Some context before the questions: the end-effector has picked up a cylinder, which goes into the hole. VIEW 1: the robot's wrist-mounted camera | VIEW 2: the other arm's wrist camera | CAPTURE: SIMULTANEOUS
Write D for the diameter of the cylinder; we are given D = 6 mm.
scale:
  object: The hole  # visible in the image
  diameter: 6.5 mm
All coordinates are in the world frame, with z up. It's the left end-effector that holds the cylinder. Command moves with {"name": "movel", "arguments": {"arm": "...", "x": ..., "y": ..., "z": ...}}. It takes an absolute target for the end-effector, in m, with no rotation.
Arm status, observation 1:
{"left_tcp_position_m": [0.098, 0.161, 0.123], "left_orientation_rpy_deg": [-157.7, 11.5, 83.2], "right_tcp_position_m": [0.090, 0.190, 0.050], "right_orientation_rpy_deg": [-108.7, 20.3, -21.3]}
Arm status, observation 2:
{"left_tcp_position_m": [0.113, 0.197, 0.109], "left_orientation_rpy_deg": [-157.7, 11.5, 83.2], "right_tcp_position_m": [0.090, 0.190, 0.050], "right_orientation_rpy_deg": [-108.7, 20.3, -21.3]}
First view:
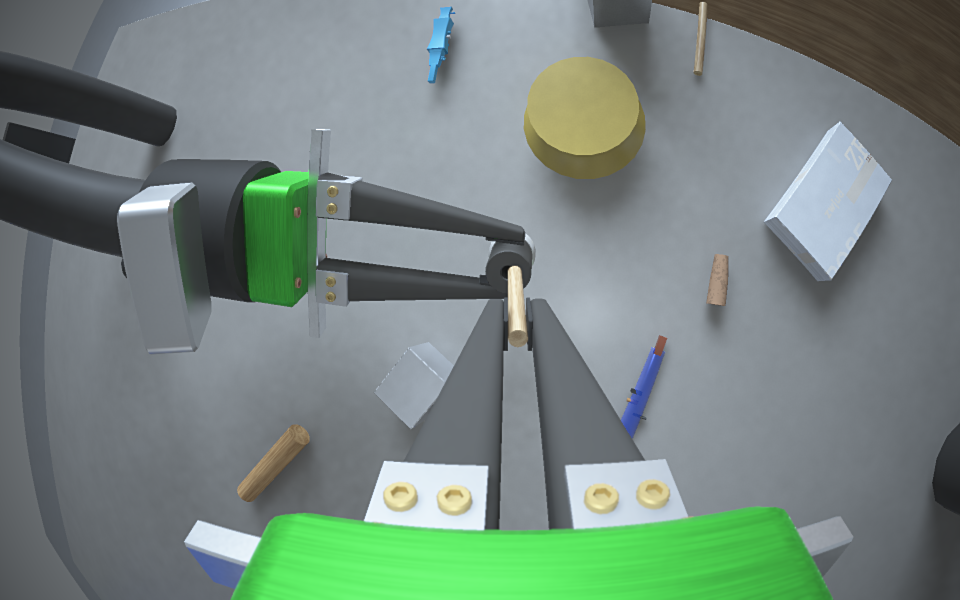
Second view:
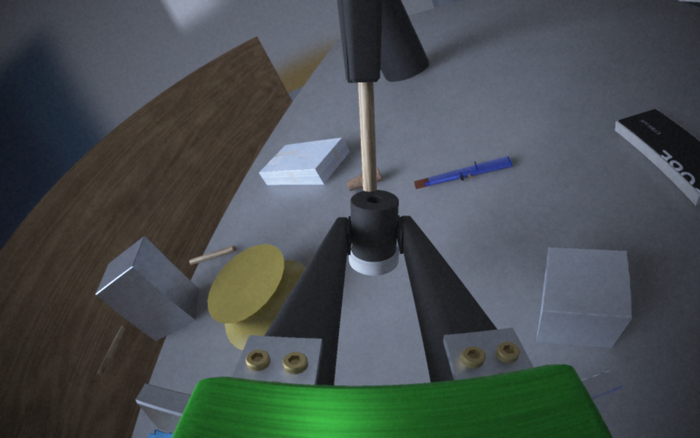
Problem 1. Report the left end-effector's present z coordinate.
0.109

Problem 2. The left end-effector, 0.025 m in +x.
{"name": "movel", "arguments": {"arm": "left", "x": 0.138, "y": 0.197, "z": 0.109}}

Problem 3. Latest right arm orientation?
[-108.7, 20.3, -21.3]

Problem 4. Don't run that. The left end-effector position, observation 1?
[0.098, 0.161, 0.123]
